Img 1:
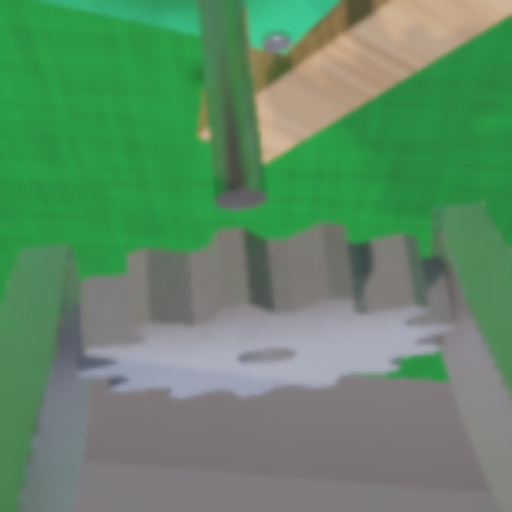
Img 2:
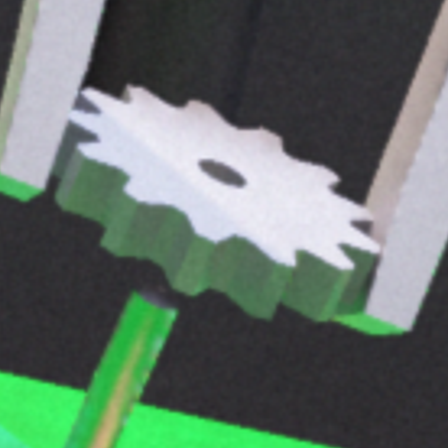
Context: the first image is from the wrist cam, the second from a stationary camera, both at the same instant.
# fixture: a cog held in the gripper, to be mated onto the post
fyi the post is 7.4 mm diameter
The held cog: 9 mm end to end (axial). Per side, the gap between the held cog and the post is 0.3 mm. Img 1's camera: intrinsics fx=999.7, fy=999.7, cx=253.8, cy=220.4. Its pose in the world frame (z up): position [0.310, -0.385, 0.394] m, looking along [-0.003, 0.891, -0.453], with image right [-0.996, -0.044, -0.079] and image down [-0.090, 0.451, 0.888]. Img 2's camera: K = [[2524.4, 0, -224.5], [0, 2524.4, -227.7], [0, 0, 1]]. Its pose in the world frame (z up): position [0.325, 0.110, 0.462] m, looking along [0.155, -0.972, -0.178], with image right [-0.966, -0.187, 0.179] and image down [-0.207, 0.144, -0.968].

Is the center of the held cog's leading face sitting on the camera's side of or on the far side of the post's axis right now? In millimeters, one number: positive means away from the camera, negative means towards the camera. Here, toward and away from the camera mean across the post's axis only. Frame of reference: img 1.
+0.3
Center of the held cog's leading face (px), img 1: (260, 291)
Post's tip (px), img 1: (240, 199)
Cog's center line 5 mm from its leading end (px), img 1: (263, 326)
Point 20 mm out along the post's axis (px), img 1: (254, 337)
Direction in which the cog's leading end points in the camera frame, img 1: [-0.09, -0.93, 0.36]
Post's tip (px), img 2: (156, 295)
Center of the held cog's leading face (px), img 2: (199, 224)
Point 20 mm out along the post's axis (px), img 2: (206, 183)
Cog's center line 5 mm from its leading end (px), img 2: (211, 196)
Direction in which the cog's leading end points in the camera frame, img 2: [-0.33, 0.90, 0.29]
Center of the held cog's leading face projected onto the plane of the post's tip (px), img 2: (165, 300)
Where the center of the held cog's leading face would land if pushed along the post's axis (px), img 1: (251, 199)
